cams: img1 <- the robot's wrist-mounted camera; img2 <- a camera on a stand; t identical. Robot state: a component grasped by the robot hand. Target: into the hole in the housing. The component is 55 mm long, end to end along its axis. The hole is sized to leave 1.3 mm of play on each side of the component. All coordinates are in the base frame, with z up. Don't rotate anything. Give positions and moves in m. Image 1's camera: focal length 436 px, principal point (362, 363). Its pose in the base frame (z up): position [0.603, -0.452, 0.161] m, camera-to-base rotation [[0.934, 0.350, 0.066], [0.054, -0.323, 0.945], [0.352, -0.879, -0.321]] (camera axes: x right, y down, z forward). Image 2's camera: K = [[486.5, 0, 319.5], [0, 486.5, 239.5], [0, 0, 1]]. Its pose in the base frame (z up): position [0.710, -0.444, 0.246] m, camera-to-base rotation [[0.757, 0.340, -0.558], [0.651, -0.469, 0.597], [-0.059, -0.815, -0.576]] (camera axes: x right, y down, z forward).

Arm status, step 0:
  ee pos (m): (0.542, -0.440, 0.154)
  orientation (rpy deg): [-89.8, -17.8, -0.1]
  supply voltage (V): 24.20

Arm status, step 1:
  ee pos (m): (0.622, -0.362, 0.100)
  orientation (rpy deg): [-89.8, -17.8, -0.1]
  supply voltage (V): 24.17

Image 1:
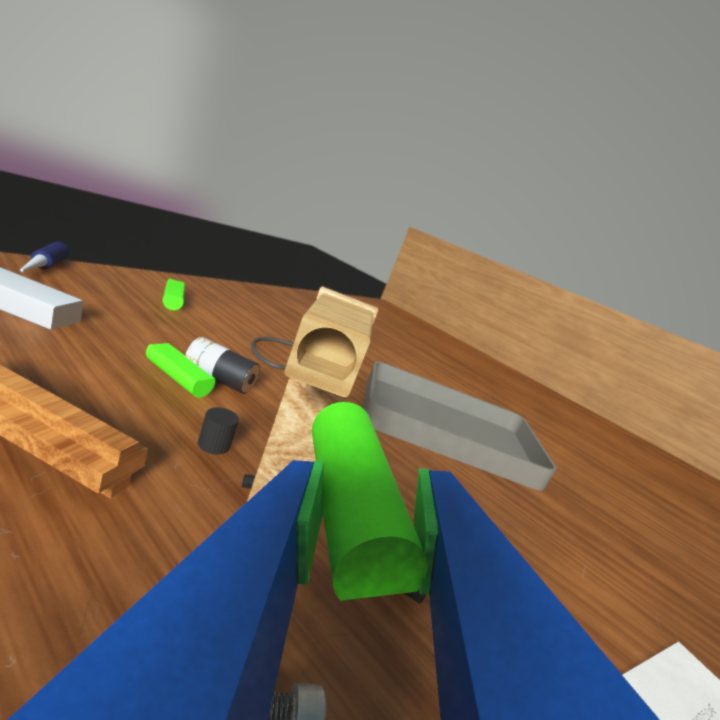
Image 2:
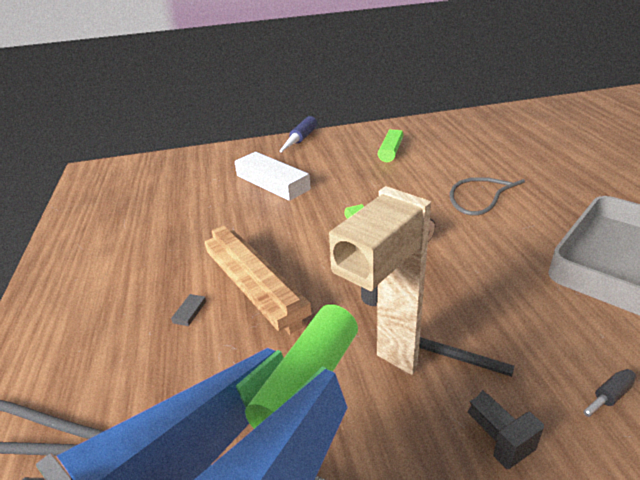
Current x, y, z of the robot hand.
(0.622, -0.362, 0.100)
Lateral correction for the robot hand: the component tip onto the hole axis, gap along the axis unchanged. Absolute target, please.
(0.610, -0.362, 0.111)
